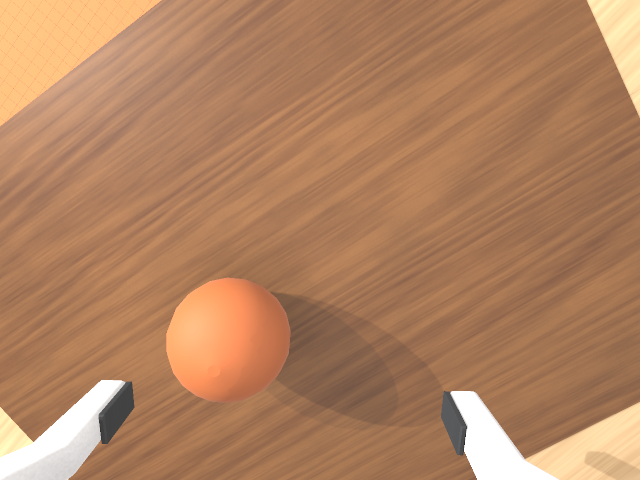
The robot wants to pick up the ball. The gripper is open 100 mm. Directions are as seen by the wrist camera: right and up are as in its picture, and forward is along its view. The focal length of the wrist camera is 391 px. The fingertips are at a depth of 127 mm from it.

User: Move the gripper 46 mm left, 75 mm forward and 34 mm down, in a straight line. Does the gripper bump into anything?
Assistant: No

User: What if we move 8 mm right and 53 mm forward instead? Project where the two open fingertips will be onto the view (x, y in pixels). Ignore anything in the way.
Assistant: (205, 349) and (423, 355)

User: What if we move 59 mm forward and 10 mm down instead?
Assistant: (192, 366) and (403, 372)

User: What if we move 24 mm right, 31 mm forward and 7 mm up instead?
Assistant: (230, 346) and (478, 353)

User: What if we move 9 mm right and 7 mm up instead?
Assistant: (163, 371) and (471, 381)

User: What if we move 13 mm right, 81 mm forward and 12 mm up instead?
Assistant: (231, 311) and (419, 316)

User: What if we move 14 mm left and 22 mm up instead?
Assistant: (90, 326) and (398, 335)

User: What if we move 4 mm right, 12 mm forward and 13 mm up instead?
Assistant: (161, 343) and (443, 352)
